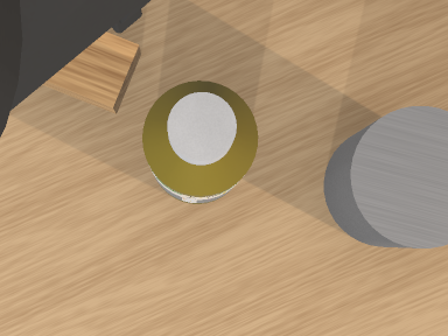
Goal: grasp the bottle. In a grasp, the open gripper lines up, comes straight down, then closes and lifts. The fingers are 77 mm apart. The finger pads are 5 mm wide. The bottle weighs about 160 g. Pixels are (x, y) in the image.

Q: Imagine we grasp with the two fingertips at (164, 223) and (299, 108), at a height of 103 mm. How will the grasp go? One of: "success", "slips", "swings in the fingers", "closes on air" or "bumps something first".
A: slips
